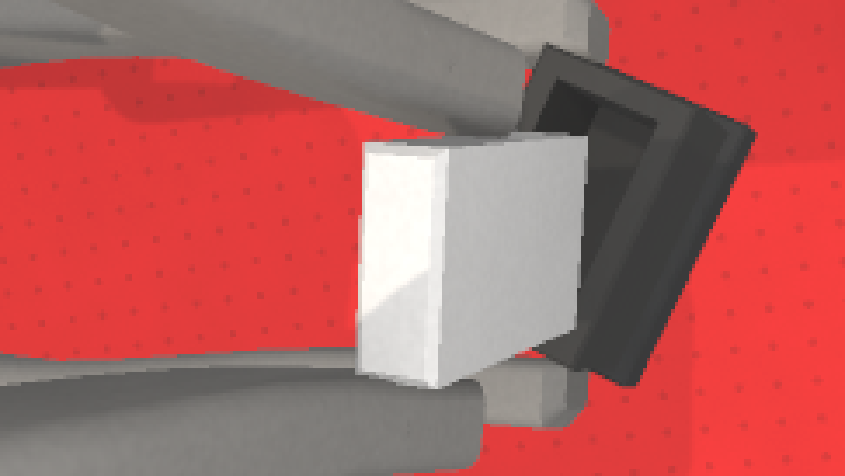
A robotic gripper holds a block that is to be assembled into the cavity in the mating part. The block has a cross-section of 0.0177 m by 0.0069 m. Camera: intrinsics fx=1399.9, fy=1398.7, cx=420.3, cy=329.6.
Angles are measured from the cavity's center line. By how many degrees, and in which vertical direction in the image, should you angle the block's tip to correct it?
10.6° down
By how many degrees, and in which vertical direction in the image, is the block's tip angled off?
10.6° up
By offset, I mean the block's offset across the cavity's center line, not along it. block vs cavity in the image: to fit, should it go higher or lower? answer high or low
high
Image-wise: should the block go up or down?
Up
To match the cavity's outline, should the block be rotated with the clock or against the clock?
with
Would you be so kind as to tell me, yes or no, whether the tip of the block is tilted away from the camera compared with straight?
No
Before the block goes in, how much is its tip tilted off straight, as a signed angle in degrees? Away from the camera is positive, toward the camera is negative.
-1.6°
